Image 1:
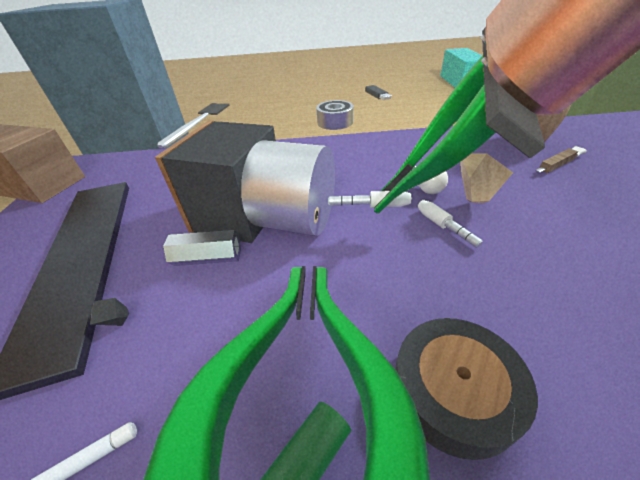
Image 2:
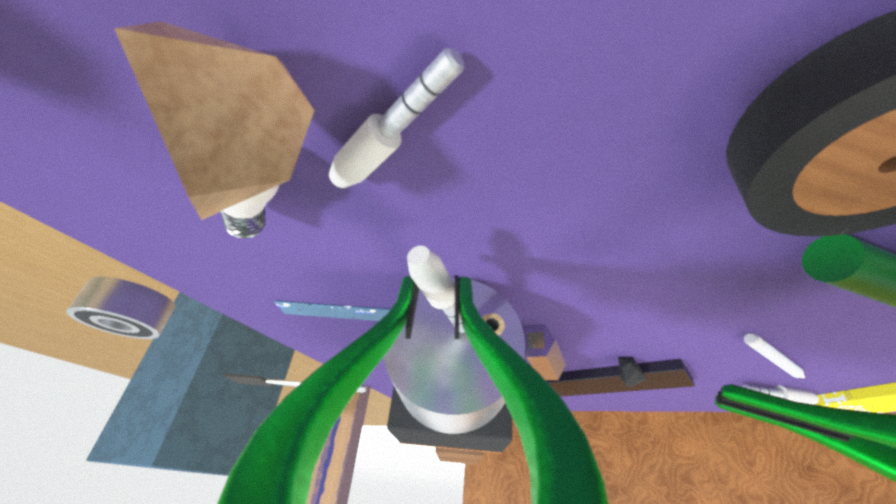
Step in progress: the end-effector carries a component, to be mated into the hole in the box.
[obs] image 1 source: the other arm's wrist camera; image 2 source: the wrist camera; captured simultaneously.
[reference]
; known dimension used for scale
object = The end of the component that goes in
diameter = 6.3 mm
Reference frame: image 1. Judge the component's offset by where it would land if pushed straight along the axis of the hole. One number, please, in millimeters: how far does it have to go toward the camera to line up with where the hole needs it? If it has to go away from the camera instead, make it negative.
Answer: +8.0 mm
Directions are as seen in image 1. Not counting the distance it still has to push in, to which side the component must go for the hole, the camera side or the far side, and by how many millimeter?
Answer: To the camera side, 8.0 mm.
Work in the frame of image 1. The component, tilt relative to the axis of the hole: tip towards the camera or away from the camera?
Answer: towards
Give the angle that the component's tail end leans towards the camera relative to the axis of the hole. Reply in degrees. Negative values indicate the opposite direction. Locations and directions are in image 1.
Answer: -12
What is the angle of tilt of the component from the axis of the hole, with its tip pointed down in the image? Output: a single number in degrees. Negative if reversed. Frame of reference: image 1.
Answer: 10
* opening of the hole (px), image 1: (316, 215)
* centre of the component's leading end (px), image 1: (328, 201)
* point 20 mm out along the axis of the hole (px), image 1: (344, 219)
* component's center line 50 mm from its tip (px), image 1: (399, 198)
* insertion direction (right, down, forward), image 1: [-0.95, -0.17, 0.26]
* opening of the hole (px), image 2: (492, 324)
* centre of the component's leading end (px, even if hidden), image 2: (463, 326)
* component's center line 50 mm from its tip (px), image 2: (425, 267)
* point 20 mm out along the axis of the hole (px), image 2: (495, 305)
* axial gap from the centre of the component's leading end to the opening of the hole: 4.8 mm
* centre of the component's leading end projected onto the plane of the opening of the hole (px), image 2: (462, 330)
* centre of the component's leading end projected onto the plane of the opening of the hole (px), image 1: (321, 200)
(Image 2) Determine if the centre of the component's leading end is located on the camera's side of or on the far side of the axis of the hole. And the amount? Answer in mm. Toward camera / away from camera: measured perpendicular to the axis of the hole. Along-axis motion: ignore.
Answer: camera's side, 4.7 mm
